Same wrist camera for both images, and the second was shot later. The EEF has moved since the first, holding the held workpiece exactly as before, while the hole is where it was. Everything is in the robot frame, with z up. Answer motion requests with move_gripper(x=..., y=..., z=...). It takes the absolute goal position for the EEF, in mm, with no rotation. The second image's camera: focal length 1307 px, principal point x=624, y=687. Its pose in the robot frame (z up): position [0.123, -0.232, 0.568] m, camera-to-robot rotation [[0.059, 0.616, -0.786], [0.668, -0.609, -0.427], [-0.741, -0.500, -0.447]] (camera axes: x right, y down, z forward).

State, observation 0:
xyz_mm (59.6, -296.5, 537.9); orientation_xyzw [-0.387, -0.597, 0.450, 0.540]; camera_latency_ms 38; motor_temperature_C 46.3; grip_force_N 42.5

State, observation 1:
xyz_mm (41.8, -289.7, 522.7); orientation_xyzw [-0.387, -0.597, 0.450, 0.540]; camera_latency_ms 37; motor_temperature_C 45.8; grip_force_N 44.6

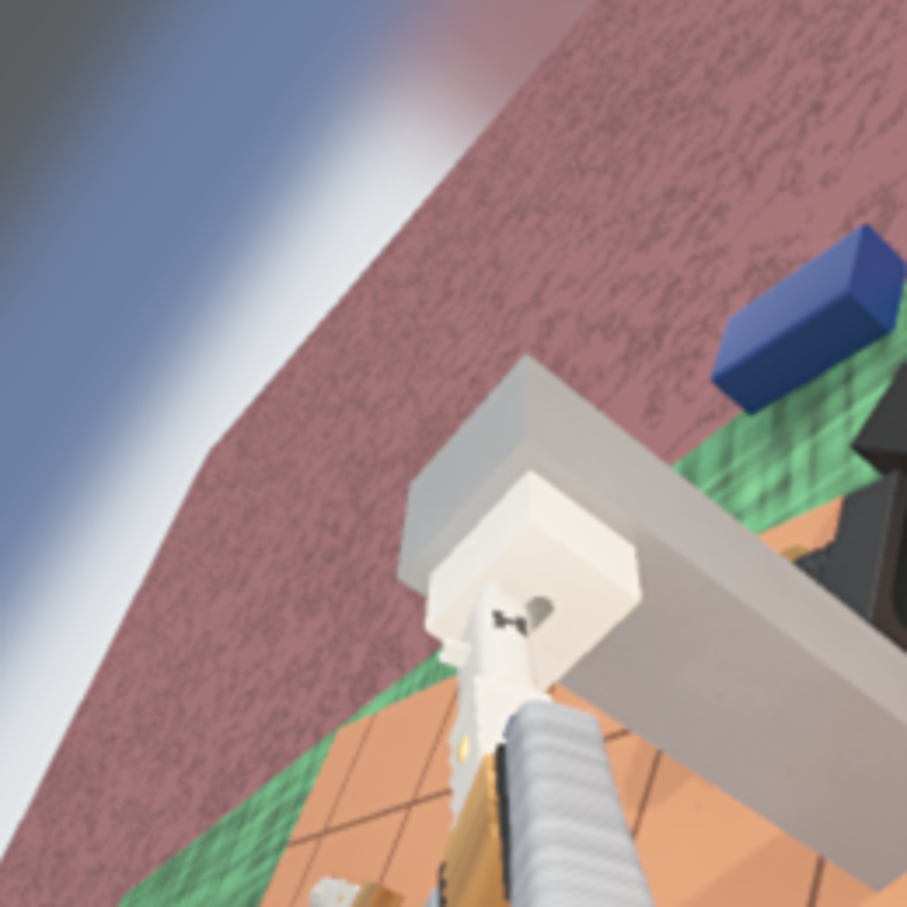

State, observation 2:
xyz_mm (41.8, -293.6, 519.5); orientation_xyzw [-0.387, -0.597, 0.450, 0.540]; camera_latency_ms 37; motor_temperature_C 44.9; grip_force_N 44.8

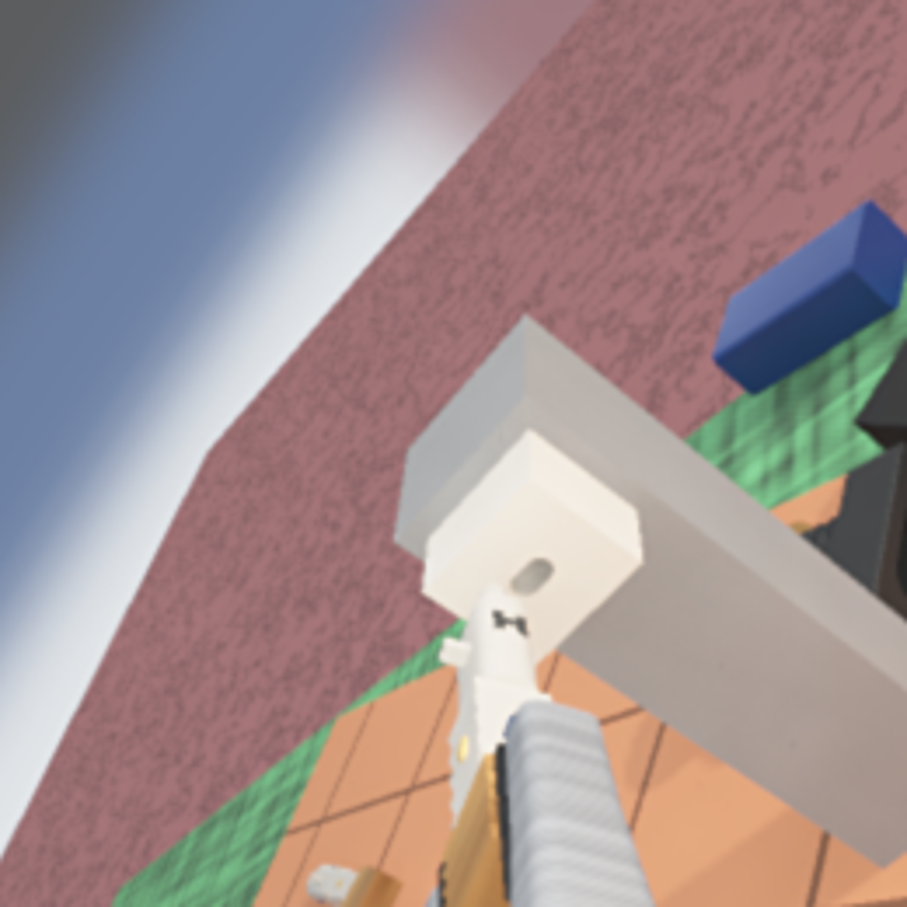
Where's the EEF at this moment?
(41.8, -293.6, 519.5)
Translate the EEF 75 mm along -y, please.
move_gripper(x=41.8, y=-368.6, z=519.5)
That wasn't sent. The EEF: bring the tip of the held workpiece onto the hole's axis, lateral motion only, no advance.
move_gripper(x=41.8, y=-289.0, z=517.0)
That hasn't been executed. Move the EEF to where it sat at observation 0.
move_gripper(x=59.6, y=-296.5, z=537.9)
